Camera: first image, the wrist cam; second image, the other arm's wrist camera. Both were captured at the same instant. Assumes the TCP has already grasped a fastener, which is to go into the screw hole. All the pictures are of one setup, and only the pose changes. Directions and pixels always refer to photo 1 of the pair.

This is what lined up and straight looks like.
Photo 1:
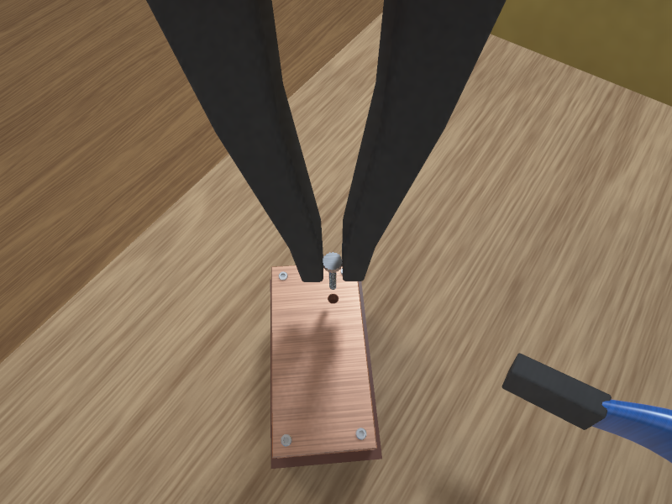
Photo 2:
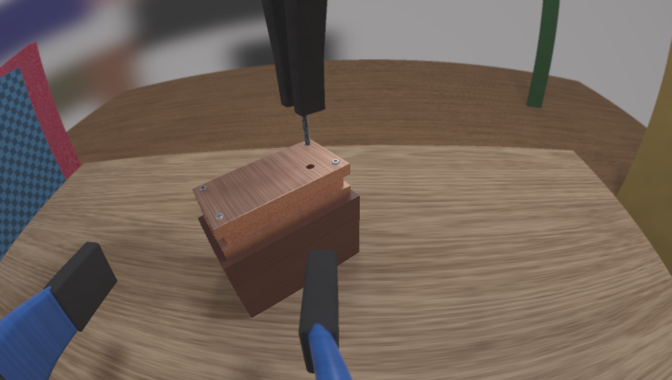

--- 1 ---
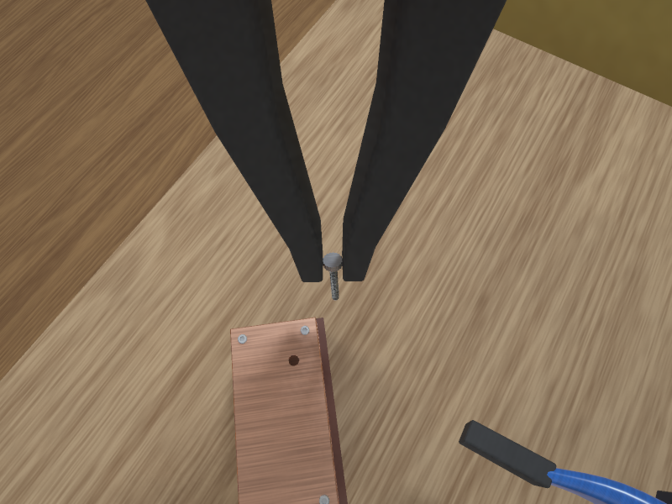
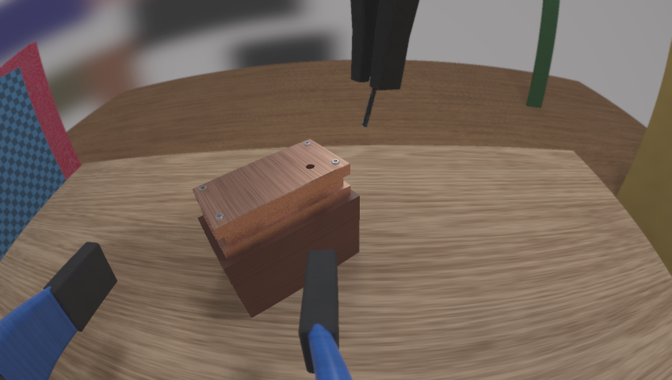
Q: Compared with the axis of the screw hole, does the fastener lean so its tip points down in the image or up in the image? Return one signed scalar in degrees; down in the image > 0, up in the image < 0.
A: 20.4
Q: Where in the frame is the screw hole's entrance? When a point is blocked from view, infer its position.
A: [293, 360]

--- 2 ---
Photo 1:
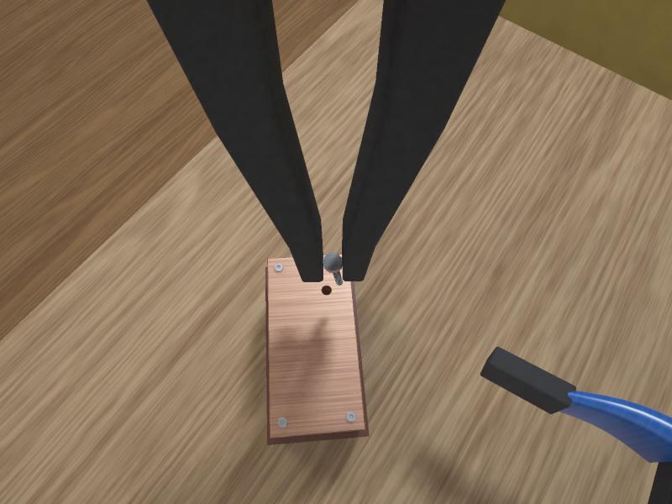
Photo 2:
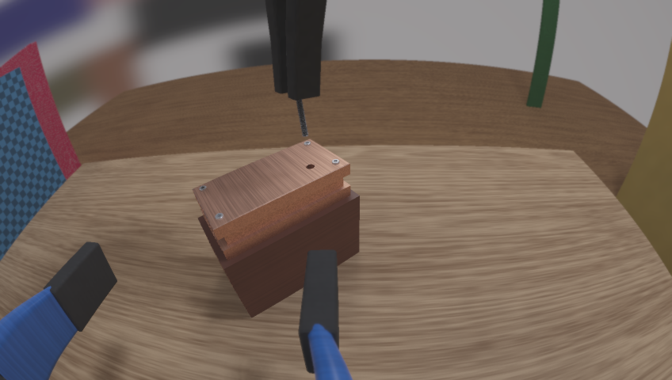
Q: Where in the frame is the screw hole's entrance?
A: [326, 290]

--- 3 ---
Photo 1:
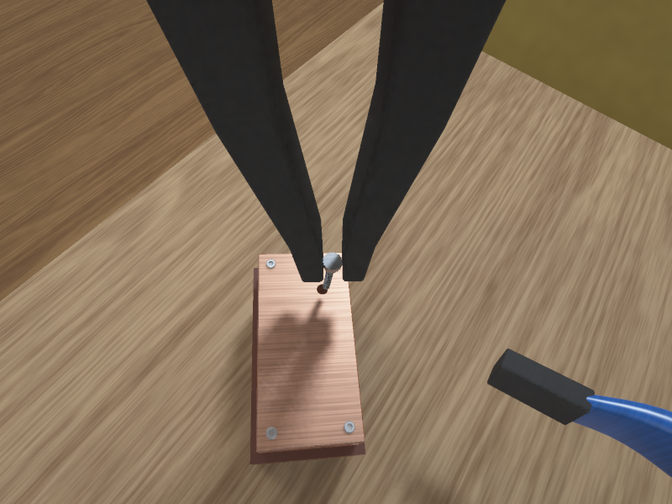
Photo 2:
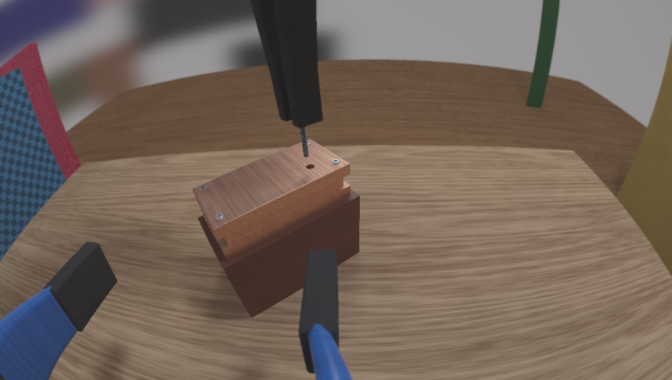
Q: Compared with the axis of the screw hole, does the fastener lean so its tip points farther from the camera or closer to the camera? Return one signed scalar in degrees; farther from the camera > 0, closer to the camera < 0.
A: 0.7
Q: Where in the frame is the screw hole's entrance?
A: [322, 289]

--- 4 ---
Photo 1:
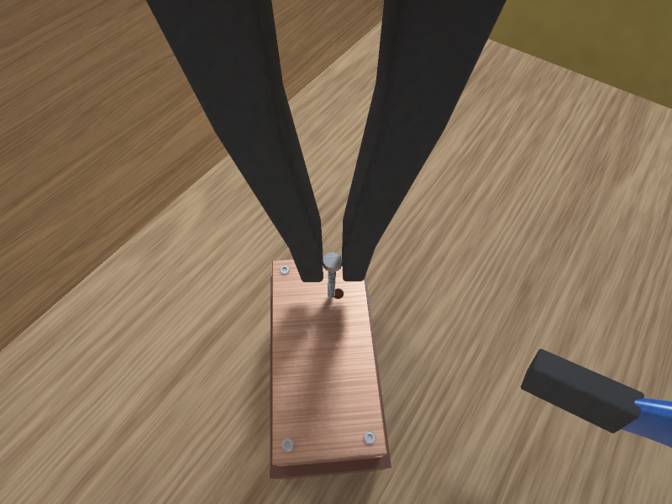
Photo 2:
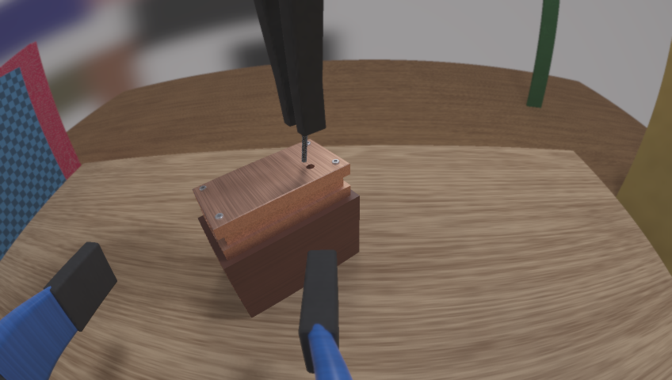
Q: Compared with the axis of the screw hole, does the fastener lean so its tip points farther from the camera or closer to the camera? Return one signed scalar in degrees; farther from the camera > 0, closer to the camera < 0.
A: -7.9
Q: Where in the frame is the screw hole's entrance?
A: [338, 293]

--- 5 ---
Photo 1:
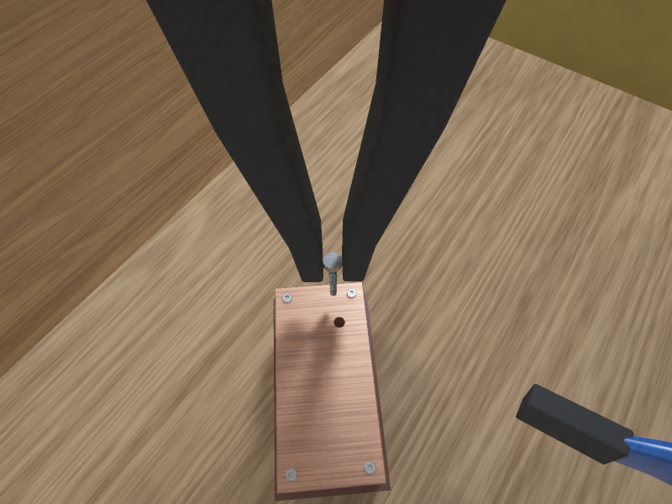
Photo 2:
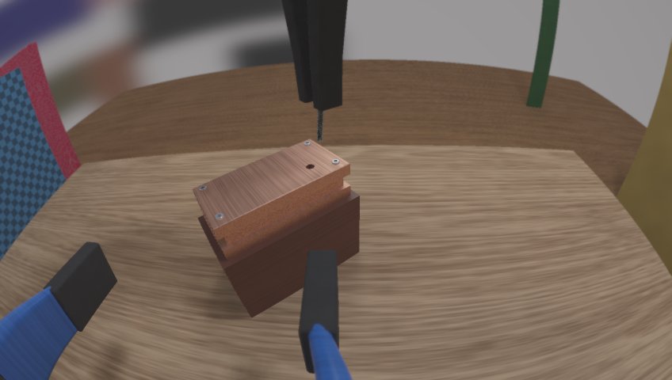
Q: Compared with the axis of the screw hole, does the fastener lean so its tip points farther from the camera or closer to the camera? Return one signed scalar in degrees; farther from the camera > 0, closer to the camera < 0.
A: -7.6
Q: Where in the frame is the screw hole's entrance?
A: [339, 322]
